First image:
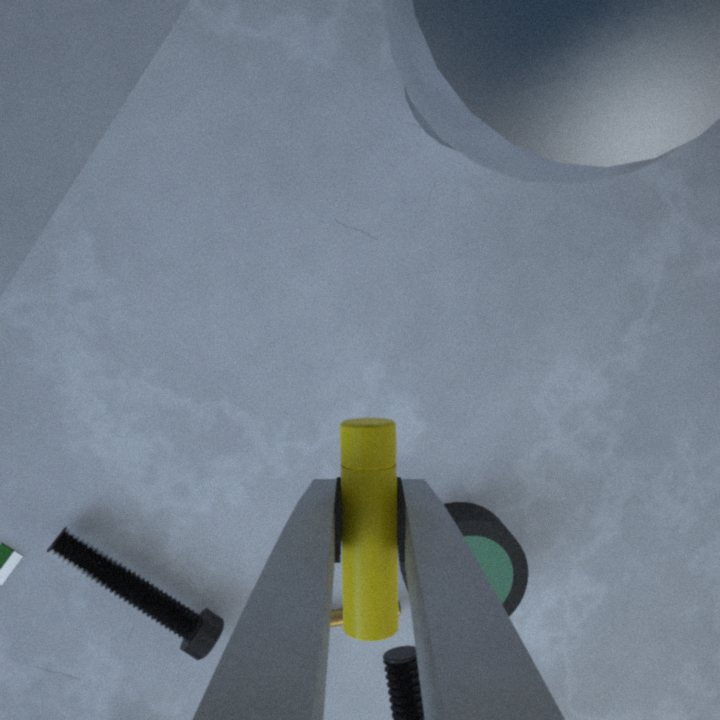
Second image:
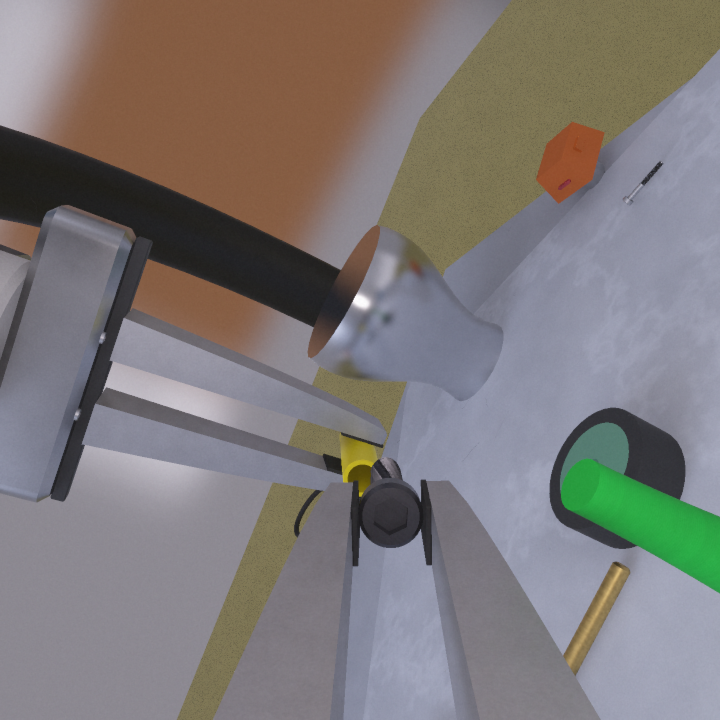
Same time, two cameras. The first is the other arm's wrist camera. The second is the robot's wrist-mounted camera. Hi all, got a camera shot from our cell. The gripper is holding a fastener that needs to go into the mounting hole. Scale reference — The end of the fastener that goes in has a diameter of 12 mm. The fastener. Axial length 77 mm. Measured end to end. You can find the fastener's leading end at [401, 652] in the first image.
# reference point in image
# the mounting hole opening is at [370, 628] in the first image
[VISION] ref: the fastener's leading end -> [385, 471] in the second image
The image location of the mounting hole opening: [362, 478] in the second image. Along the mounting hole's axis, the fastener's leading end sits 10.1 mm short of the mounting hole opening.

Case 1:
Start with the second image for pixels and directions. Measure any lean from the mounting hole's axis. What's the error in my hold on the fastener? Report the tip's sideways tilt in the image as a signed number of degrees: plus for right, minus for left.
2°

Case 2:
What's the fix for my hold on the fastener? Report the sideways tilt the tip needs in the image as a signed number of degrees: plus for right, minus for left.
-2°

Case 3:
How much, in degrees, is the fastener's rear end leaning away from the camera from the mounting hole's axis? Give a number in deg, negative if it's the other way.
-11

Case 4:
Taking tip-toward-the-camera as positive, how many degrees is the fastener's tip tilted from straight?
-11 degrees

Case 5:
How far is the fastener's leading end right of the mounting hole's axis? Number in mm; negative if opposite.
9.8

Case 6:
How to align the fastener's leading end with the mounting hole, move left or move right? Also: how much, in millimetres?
9.8 mm left

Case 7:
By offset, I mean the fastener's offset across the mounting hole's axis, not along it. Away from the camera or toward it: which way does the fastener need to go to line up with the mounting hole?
away

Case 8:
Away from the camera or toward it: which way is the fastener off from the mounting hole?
toward
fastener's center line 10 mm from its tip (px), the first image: [406, 686]
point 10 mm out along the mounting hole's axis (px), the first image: [371, 662]
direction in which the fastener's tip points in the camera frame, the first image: [-0.16, -0.98, 0.09]
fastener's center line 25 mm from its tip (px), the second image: [386, 483]
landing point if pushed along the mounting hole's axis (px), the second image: [383, 463]
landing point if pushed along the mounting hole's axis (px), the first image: [401, 619]
